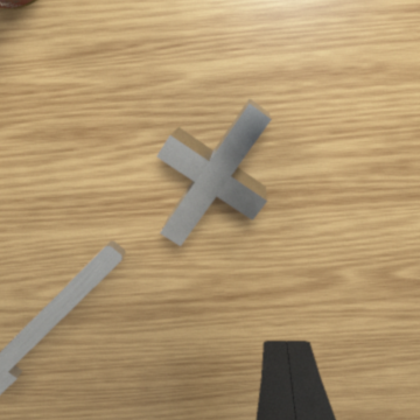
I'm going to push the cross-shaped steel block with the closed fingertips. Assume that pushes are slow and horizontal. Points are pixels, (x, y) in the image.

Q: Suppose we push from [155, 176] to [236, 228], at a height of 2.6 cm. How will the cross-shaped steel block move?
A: It slides, and turns counterclockwise by about 50° (seen from above).
